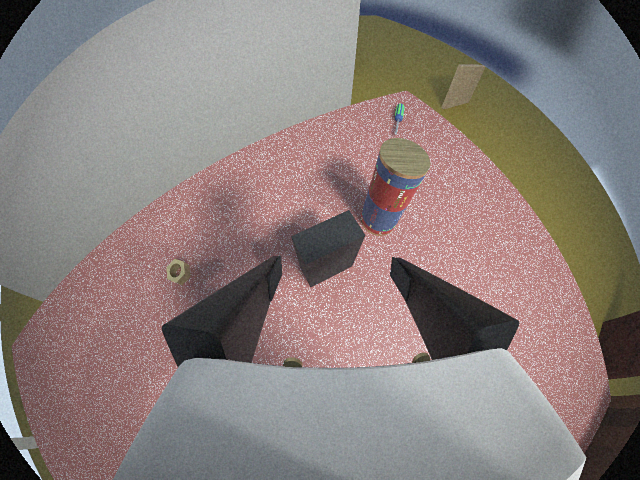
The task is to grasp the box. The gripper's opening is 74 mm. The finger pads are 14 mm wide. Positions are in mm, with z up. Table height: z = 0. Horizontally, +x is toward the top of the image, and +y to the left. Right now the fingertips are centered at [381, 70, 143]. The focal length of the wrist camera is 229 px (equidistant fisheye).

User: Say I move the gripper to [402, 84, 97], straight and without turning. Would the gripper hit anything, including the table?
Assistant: No.

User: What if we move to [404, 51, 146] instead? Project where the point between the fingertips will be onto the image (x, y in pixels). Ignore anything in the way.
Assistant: [363, 233]

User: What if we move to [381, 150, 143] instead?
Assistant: [222, 264]
